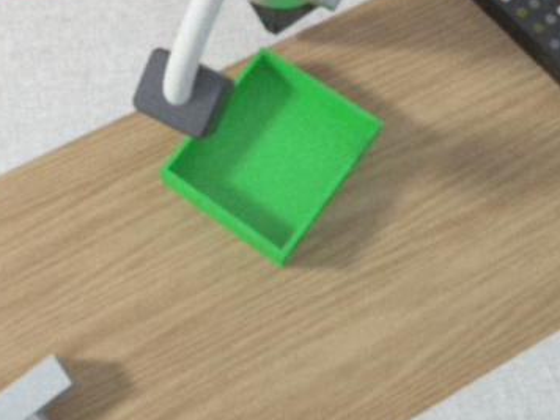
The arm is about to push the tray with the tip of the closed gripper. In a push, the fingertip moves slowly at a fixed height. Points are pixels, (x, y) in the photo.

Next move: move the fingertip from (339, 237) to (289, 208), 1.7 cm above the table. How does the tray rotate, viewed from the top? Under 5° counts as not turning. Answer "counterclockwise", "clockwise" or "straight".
clockwise
